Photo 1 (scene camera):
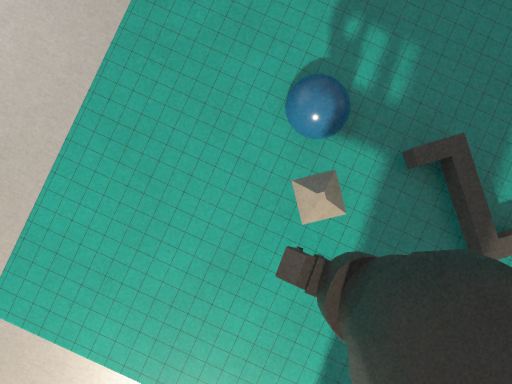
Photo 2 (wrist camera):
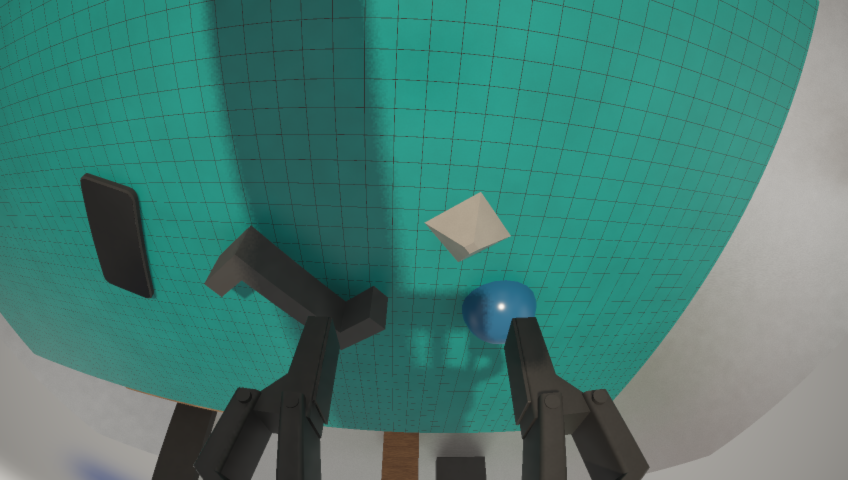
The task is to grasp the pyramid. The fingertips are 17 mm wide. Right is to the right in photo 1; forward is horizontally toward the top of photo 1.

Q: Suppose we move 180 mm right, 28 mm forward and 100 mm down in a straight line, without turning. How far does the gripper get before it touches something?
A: All the way
